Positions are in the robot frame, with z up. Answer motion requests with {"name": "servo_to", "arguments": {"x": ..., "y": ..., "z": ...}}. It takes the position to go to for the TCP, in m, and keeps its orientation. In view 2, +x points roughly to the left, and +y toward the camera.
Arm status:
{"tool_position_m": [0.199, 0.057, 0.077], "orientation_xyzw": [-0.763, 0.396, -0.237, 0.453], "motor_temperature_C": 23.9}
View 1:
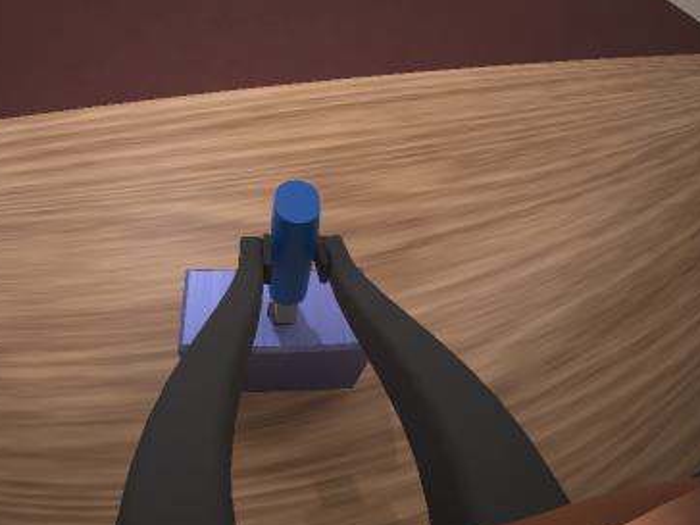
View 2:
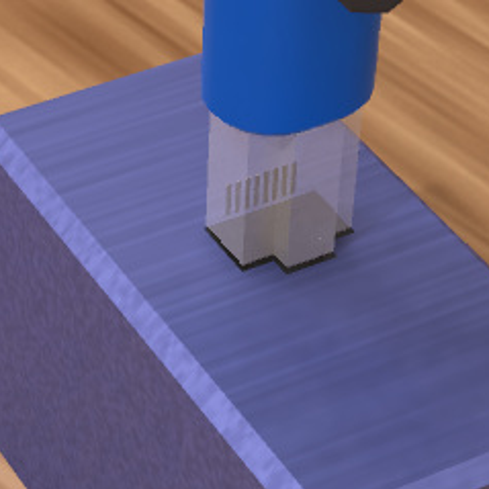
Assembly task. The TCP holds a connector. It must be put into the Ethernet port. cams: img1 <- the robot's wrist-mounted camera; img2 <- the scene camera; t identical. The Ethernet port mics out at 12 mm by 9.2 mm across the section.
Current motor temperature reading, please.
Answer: 23.9 C
